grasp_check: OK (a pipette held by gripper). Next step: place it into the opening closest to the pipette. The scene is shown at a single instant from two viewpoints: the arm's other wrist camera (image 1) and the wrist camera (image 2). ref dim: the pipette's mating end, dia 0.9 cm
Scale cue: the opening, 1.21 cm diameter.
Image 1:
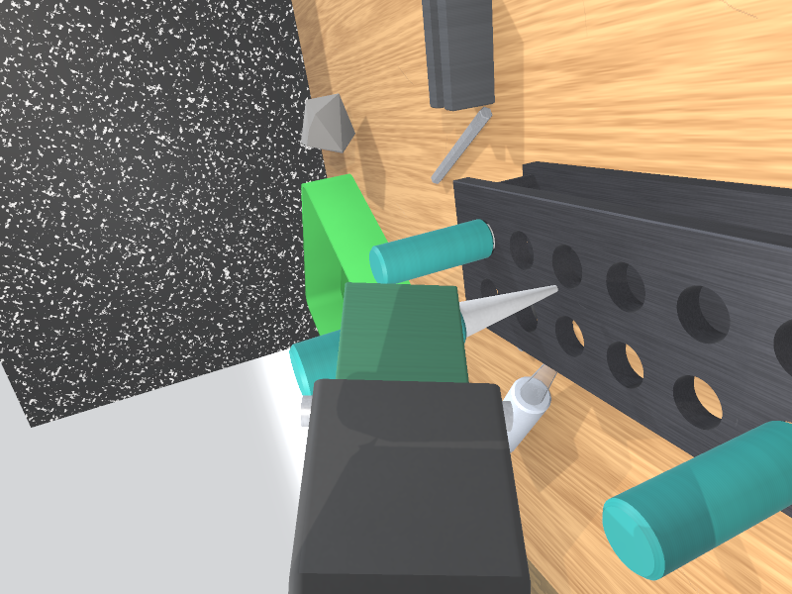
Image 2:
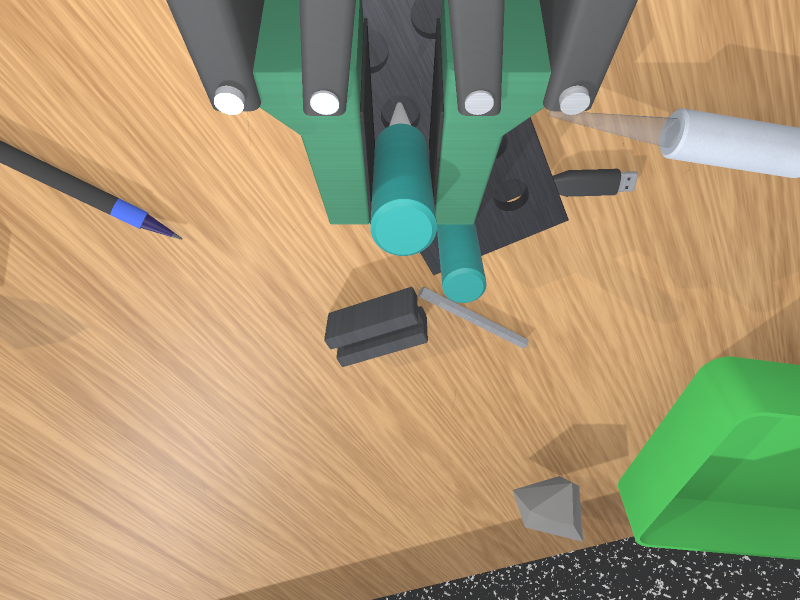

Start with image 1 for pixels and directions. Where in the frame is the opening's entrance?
(566,266)
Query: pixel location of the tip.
(555,288)
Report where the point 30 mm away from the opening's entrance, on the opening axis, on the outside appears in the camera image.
(467,297)
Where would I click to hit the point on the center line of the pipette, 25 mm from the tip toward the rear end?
(469,317)
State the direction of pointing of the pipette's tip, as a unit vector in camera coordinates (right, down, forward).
[0.91, -0.28, 0.30]
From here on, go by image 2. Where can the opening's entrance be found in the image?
(400,115)
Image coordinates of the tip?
(399,105)
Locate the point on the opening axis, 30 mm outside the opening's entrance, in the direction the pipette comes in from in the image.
(400,158)
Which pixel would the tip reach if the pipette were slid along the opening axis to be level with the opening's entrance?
(399,96)
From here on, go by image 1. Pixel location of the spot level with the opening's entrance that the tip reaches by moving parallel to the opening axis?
(580,280)
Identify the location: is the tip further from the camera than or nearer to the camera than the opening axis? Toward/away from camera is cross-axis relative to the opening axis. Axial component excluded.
Nearer
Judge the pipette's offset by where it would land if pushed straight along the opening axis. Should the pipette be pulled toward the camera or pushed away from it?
pushed
